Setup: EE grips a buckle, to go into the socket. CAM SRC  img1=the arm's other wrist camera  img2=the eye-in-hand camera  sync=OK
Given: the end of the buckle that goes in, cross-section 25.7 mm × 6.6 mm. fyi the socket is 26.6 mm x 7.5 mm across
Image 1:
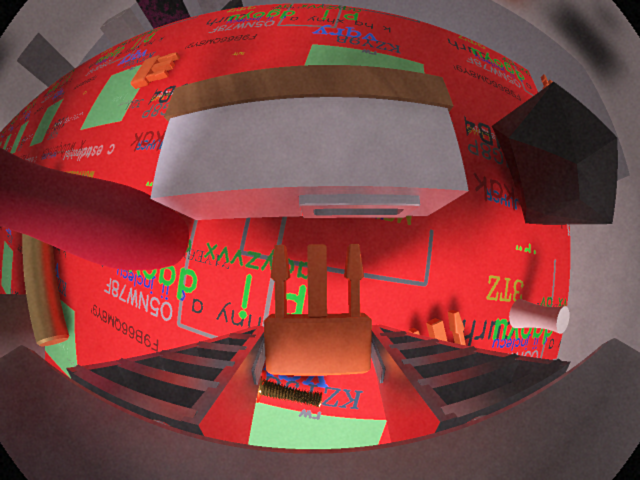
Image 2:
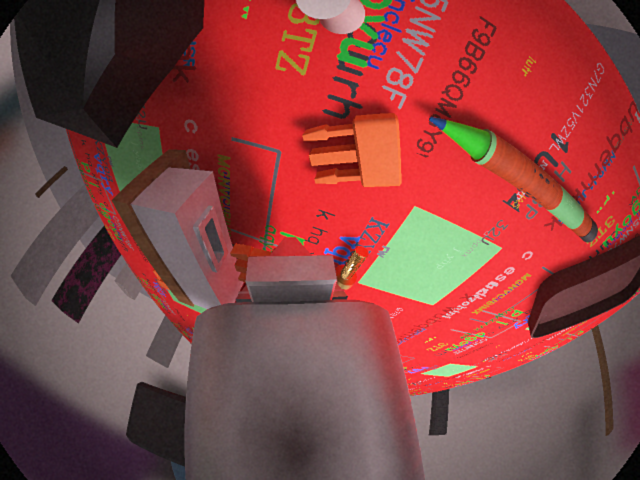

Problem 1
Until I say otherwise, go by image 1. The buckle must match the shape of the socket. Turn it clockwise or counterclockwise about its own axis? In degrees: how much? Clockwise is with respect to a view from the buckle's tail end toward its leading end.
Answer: 2° counterclockwise
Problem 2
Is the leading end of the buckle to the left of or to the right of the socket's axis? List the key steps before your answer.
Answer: Leading end at [316, 245], socket at [358, 211]
Gap along the axis ≈ 10.0 mm
Pushed straight in, it lands at [316, 211]
Its miss has a component of 42.2 px left
Scale that way ≈ 3.42 px/mm
Offset = 42.2 / 3.42 = 12.3 mm
So: left
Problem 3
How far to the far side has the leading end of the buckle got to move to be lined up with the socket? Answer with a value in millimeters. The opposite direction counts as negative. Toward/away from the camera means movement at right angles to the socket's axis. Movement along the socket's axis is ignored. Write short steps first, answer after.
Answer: Image 1: leading end at [316, 245], socket at [358, 211]
Image 2: leading end at [237, 263], socket at [215, 241]
Let g be the gap along the axis, d the offset away from image 1's camera, and s the offset to the right in image 1
s ≈ -12.4 mm
In image 1 it looks 9.0 mm out along the axis: 0.97 g + 0.26 d + 0.02 s = 9.0
In image 2 it looks 7.9 mm across the axis (down is positive): -0.85 d - 0.53 s = 7.9
Solving: g = 10.0 mm, d = -1.6 mm
So: +1.6
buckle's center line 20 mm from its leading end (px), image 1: [317, 316]
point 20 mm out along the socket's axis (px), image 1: [360, 280]
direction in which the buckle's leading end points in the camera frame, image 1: [-0.01, -0.99, 0.14]
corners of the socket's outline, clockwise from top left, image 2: [212, 216], [224, 253], [218, 264], [204, 227]
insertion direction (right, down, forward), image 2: [-0.98, -0.20, 0.08]
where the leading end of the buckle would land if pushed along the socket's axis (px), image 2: [220, 258]
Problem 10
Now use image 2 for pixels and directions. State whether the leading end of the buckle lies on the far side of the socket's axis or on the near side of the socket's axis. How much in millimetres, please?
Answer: 9.9 mm to the far side
